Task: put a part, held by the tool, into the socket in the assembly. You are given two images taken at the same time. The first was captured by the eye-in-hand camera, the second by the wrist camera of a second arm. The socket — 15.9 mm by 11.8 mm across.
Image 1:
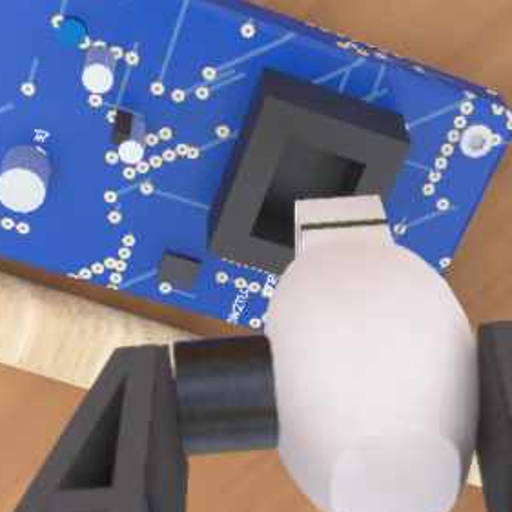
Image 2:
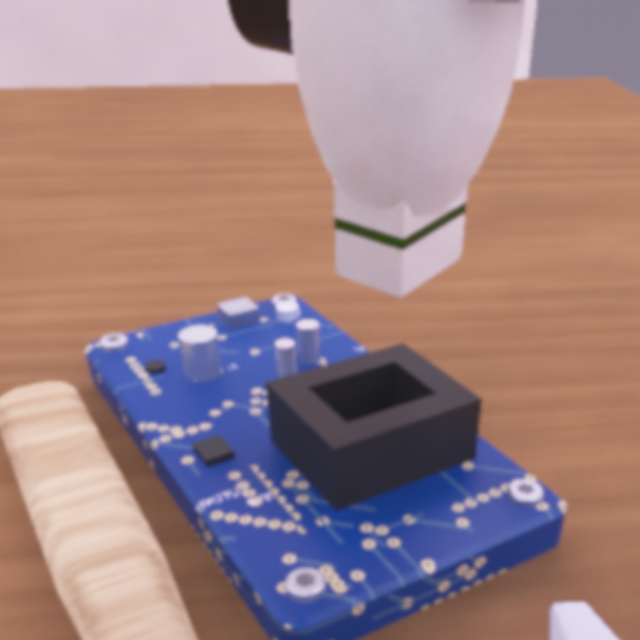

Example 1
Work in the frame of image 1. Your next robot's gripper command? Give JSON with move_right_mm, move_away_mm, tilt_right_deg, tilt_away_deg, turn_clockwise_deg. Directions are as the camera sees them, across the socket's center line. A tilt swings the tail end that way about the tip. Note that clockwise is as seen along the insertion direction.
{"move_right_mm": -3.0, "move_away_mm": 2.5, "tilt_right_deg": -2, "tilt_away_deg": -3, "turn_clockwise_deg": 22}
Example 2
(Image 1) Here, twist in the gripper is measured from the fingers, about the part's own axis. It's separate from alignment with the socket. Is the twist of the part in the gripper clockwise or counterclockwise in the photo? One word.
clockwise
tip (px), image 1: (336,245)
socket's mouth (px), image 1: (307,200)
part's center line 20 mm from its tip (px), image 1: (358,334)
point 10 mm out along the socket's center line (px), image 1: (312,233)
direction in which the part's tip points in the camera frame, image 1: [-0.14, -0.62, 0.78]
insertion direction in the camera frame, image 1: [-0.09, -0.58, 0.81]
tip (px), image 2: (399,267)
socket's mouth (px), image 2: (372,390)
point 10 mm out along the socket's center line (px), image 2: (372,329)
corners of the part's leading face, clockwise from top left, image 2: (339,275), (398,240), (457,259), (401,297)
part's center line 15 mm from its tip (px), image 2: (403,152)
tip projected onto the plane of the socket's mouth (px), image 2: (396,388)
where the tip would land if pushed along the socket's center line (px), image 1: (325,181)
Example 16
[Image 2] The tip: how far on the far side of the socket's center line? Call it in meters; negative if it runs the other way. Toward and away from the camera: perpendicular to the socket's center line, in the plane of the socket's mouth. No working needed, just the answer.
0.0008
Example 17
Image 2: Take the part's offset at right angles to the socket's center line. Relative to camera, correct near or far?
Near
